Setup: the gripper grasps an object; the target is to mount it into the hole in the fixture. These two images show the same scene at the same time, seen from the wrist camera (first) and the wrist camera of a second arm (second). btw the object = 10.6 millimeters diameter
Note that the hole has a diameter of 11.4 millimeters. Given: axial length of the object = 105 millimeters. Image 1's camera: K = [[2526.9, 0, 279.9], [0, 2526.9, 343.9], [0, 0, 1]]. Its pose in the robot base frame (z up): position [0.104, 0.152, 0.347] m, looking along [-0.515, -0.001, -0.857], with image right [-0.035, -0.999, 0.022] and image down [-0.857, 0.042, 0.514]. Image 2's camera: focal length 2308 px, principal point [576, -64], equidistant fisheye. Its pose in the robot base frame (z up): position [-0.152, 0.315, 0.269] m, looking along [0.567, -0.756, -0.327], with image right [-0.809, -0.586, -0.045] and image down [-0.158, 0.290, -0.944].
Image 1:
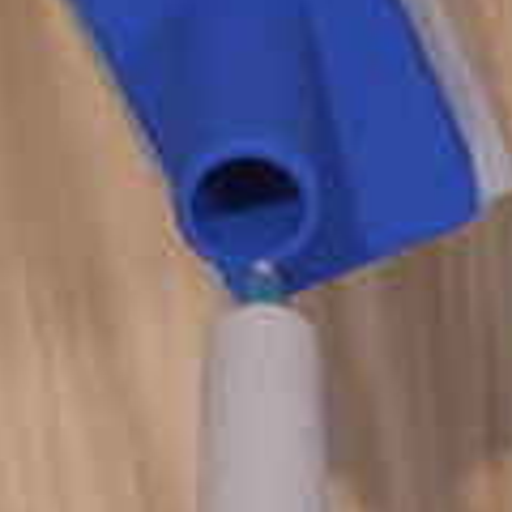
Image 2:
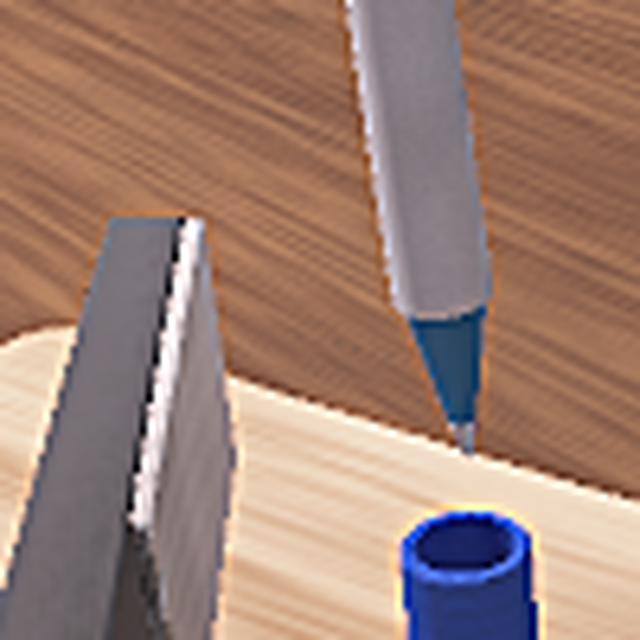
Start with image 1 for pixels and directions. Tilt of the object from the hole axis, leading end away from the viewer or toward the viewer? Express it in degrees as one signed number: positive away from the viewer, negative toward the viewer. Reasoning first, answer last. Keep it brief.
If it were straight, the object would be seen about 29° from end-on
It's seen about 25° from end-on
Its rear end leans 29 - 25 = 4° toward the viewer, so its leading end points away from the viewer
So: 4

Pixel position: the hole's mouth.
[247, 208]

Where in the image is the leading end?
[262, 264]

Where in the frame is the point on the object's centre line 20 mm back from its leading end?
[262, 359]

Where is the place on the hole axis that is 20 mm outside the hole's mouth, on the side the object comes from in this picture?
[249, 309]

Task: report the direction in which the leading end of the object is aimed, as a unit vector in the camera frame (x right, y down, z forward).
[-0.01, -0.45, 0.89]

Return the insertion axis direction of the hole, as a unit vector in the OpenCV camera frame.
[-0.02, -0.51, 0.86]

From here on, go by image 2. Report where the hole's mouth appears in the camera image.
[465, 544]

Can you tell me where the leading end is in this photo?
[468, 456]

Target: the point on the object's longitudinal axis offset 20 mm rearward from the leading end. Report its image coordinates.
[442, 292]

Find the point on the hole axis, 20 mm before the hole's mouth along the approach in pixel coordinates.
[452, 389]

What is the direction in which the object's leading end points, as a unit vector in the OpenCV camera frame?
[0.11, 0.95, 0.29]

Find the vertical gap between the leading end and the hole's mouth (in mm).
11.0

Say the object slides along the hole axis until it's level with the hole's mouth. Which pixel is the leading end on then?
[474, 540]

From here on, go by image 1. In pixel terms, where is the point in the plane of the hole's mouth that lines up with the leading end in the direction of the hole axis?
[260, 210]
